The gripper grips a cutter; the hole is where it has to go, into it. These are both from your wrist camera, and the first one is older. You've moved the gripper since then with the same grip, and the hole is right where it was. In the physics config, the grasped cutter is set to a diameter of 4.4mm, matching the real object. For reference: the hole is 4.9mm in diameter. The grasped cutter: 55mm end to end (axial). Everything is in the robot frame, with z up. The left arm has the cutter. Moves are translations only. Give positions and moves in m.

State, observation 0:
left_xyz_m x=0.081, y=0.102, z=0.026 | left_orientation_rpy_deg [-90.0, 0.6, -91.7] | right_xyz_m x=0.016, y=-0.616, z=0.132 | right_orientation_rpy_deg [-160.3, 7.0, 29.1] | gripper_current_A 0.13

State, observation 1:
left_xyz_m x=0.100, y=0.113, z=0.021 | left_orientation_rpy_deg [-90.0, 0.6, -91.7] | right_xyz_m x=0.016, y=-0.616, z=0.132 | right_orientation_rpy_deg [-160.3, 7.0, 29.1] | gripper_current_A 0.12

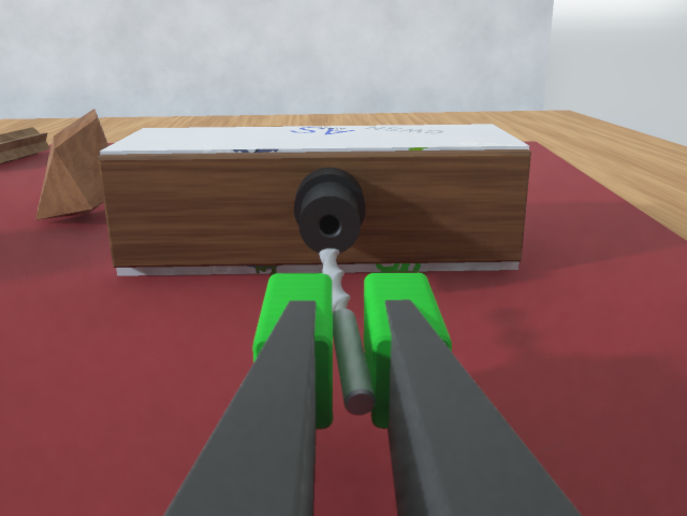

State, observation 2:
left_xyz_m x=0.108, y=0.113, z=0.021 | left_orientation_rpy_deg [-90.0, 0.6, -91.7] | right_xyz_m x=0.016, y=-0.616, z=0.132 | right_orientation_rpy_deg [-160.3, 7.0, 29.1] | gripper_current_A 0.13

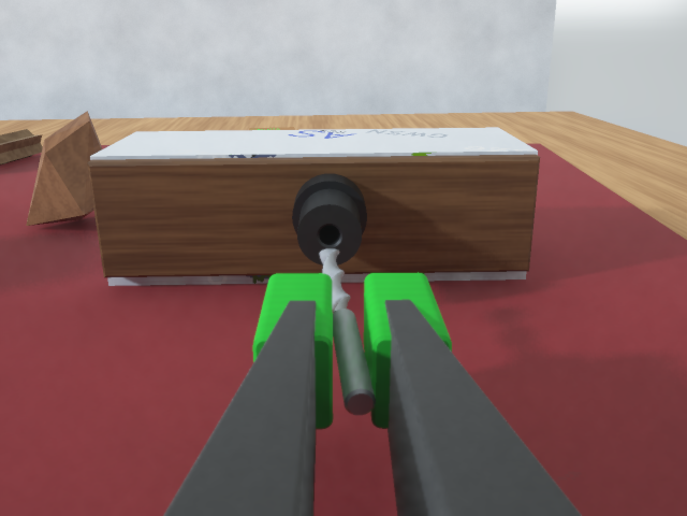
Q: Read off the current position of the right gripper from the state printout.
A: x=0.016, y=-0.616, z=0.132
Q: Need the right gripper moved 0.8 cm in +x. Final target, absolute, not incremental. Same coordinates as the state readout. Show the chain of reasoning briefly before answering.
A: Now at x=0.016, y=-0.616, z=0.132
Move by x=0.008, y=0.000, z=0.000
x: 0.016 + 0.008 = 0.024
y: -0.616 + 0.000 = -0.616
z: 0.132 + 0.000 = 0.132
Answer: x=0.024, y=-0.616, z=0.132
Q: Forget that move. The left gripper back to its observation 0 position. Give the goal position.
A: x=0.081, y=0.102, z=0.026
